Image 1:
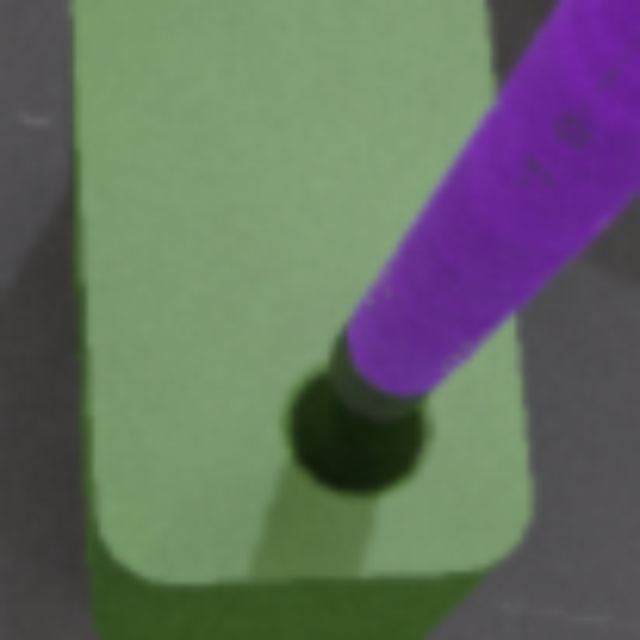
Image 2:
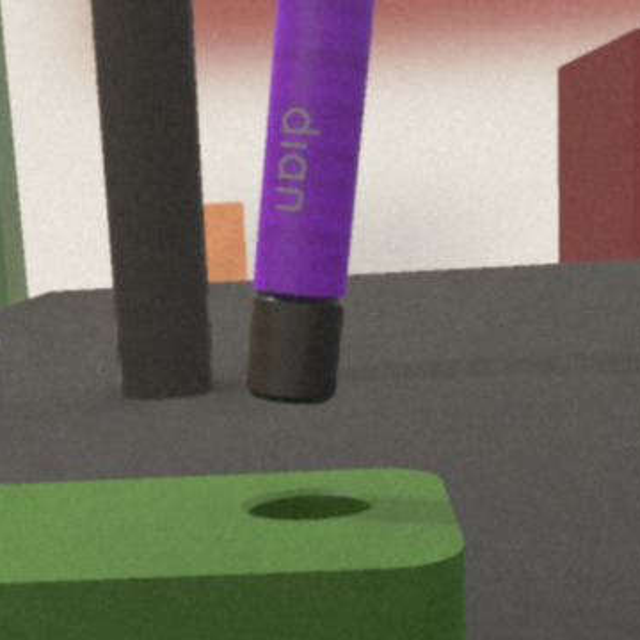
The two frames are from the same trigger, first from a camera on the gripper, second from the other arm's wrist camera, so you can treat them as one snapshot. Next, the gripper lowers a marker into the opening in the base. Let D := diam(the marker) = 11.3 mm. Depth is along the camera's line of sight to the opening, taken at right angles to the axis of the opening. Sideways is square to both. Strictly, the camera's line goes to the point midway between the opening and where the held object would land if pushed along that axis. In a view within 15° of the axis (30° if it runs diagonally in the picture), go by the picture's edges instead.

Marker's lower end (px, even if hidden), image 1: (381, 366)
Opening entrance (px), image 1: (357, 426)
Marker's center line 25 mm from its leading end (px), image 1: (434, 303)
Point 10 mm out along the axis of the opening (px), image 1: (373, 395)
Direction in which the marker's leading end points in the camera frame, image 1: [-0.01, 0.04, 1.00]
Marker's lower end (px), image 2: (289, 397)
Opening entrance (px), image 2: (309, 503)
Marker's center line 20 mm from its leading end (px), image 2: (304, 233)
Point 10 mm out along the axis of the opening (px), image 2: (305, 424)
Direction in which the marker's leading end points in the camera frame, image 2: [-0.09, 0.97, 0.22]
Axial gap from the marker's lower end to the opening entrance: 13 mm
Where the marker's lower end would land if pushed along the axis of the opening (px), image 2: (294, 502)
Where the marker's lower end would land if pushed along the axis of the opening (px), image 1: (360, 410)
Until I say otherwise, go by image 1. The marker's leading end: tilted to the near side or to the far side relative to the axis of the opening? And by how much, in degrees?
7° to the far side
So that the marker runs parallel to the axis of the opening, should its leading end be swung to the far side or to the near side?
Near side
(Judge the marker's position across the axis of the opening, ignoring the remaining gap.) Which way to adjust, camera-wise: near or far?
Near.
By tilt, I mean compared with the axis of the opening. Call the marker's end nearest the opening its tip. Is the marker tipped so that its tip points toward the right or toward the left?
Its tip points toward the left.
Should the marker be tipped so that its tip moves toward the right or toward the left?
Its tip should move toward the right.
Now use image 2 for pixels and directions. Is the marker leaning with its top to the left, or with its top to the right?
Top to the right
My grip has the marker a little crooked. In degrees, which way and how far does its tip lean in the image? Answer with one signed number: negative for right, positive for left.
8°
